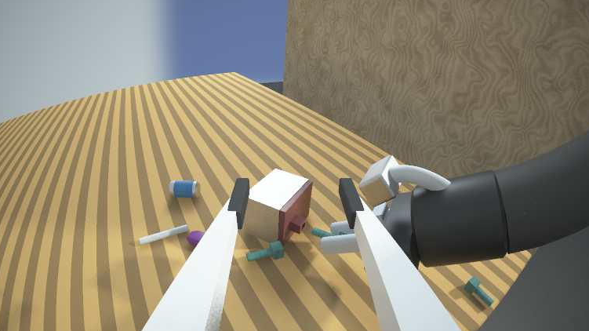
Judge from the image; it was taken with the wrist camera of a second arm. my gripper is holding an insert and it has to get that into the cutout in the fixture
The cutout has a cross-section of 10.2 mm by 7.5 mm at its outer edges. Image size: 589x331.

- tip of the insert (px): (313, 230)
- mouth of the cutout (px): (303, 226)
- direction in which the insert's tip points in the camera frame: [-0.87, -0.31, 0.37]
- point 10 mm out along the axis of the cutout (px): (311, 229)
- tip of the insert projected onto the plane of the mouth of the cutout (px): (303, 226)
